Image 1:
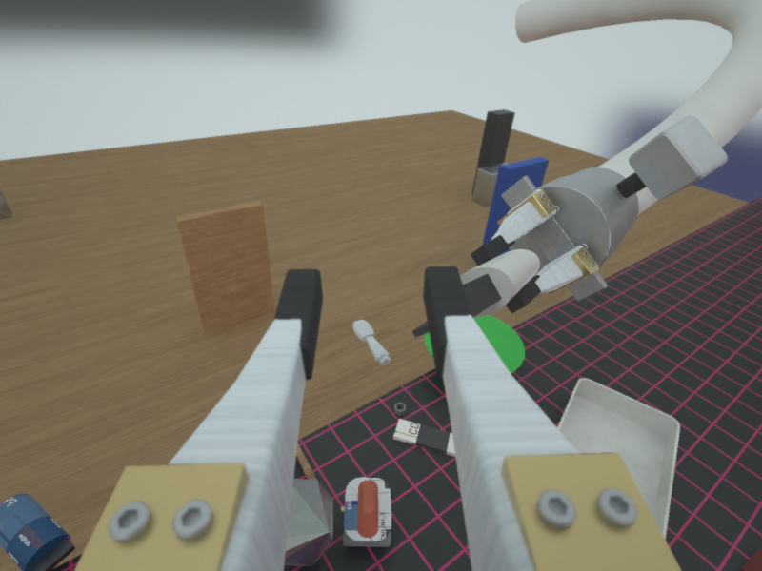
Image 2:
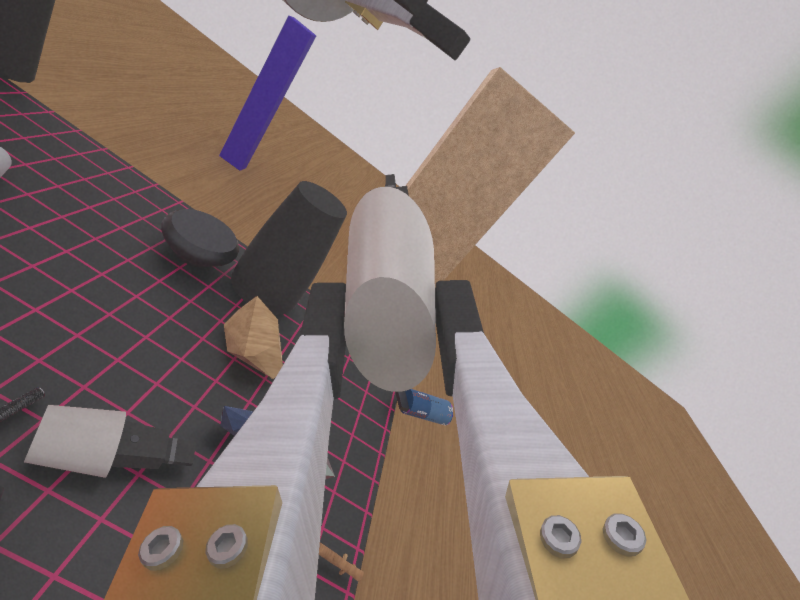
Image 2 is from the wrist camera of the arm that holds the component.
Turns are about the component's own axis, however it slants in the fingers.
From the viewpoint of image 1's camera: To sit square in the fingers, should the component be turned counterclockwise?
Yes
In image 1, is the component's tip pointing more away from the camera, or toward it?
Toward
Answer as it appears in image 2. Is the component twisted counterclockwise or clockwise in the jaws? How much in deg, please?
7° counterclockwise
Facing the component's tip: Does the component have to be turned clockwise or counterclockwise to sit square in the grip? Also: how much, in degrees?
7° counterclockwise
